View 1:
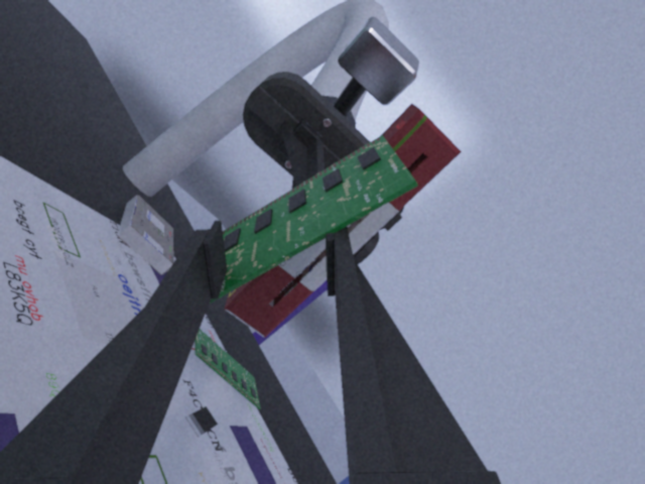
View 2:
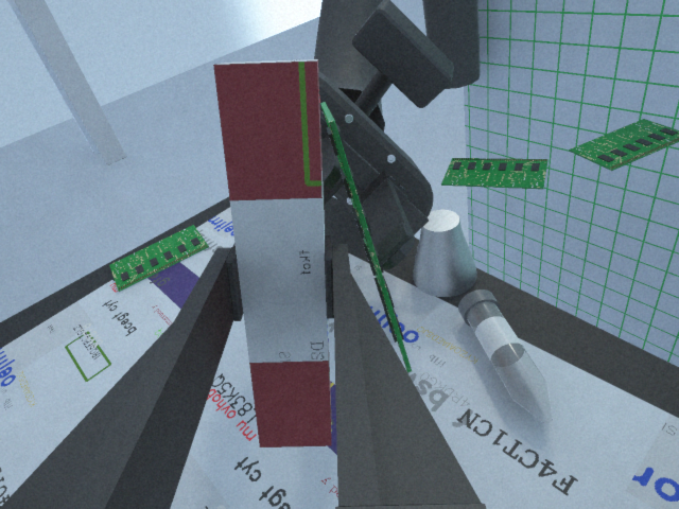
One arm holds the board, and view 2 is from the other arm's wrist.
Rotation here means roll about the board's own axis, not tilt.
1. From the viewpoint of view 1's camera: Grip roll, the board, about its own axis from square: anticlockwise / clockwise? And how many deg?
Anticlockwise, 30°

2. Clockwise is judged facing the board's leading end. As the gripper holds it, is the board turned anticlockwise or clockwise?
Clockwise
